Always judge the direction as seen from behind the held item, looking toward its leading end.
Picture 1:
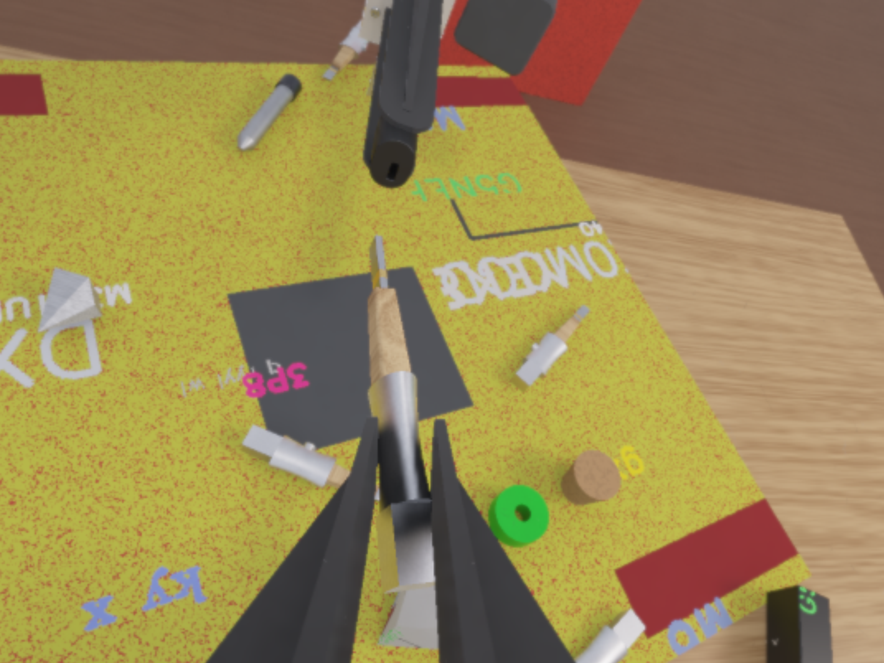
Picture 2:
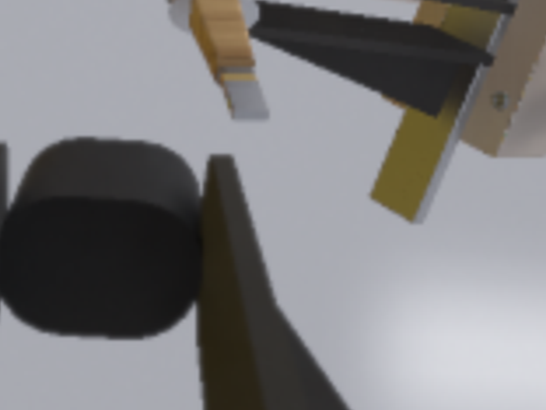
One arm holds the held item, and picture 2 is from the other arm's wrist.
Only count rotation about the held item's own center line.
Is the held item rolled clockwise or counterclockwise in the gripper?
Clockwise
